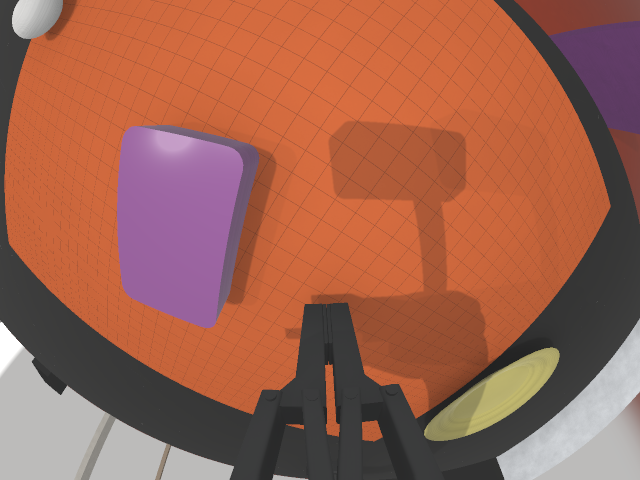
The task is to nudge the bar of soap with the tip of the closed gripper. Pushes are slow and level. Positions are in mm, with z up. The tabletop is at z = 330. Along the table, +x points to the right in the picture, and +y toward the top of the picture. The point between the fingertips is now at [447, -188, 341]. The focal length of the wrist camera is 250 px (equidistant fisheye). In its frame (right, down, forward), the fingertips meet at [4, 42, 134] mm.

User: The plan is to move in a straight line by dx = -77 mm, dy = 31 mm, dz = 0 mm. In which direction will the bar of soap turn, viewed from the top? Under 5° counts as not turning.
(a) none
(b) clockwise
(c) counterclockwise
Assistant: b
